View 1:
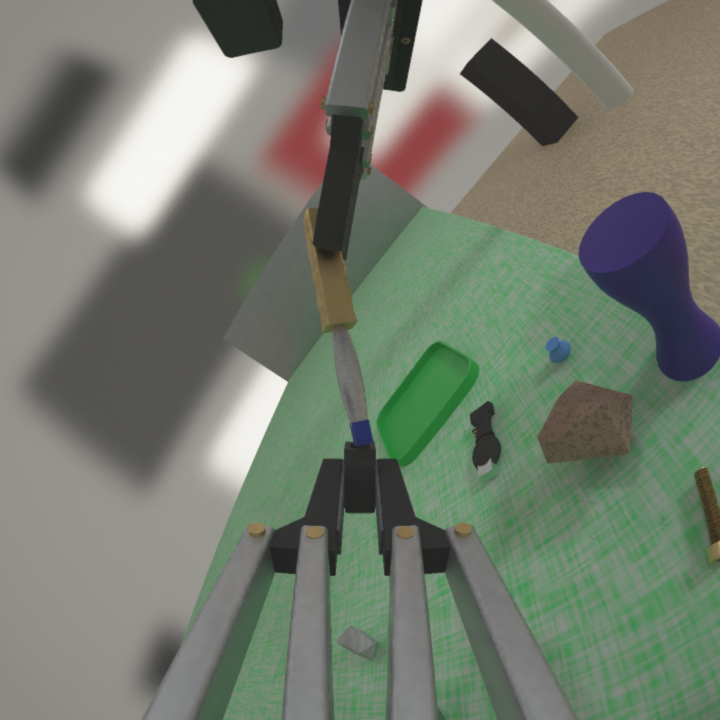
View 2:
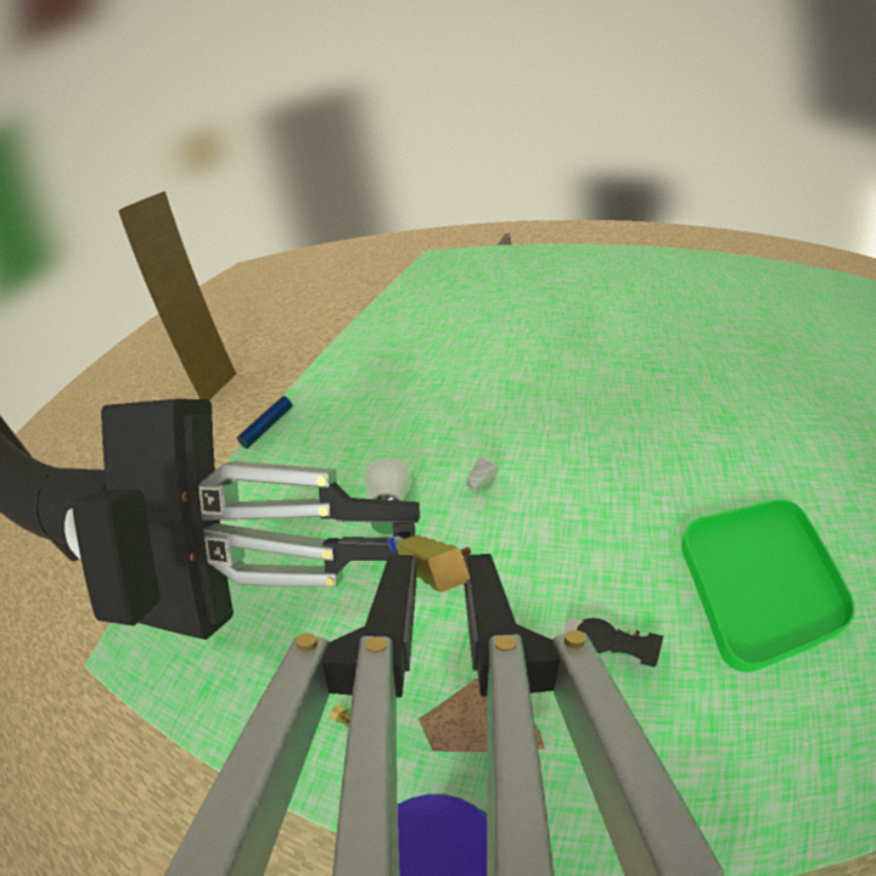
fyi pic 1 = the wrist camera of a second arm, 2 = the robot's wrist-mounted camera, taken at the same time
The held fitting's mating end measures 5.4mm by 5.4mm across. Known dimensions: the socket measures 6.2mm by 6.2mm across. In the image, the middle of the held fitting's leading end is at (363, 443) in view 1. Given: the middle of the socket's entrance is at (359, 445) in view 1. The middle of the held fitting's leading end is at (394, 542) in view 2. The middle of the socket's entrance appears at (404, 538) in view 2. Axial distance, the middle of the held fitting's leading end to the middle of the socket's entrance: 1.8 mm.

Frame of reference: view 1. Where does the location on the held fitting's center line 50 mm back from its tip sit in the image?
(334, 300)
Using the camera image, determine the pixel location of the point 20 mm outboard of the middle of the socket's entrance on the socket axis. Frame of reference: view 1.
(359, 387)
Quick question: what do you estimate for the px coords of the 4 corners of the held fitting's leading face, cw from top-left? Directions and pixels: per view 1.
(353, 445), (369, 441), (373, 442), (357, 446)
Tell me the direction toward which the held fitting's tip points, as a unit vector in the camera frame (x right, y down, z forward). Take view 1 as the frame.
[0.20, 0.97, -0.15]
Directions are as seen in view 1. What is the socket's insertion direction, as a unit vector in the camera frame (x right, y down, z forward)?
[0.00, 1.00, 0.02]
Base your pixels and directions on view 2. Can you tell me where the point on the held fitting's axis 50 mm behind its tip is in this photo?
(418, 555)
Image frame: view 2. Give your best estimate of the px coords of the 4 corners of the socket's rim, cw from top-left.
(397, 532), (411, 531), (411, 544), (398, 544)
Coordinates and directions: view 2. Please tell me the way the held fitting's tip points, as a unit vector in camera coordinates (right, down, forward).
[-0.27, 0.15, 0.95]
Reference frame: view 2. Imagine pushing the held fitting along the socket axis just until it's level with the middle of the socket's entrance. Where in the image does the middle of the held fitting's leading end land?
(394, 541)
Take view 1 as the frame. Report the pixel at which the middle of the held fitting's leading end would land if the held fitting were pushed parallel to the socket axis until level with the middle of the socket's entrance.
(363, 449)
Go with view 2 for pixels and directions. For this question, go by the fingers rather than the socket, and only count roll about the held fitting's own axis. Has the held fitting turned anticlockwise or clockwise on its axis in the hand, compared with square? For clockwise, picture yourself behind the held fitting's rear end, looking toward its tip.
anticlockwise
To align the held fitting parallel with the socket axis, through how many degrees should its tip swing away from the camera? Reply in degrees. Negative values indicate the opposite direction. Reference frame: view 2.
-11
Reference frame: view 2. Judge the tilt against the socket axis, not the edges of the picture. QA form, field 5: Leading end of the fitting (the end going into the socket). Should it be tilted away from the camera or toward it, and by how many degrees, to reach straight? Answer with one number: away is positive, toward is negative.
-11°
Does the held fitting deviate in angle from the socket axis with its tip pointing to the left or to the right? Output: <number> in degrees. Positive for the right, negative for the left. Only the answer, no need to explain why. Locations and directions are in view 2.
-10
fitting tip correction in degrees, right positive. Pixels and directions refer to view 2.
10
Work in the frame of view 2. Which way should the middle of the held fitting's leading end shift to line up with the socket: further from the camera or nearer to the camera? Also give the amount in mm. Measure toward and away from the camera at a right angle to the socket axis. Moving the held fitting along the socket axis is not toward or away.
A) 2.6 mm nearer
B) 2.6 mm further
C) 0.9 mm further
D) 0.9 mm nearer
D
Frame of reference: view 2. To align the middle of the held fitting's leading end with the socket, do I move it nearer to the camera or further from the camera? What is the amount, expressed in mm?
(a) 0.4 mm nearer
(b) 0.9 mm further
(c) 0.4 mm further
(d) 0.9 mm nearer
d
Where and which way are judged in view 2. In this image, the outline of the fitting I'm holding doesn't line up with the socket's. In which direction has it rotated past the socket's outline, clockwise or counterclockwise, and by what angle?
Counterclockwise, 15°.
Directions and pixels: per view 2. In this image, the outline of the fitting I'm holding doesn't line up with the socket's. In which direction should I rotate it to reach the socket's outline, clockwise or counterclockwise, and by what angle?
Clockwise, 15°.
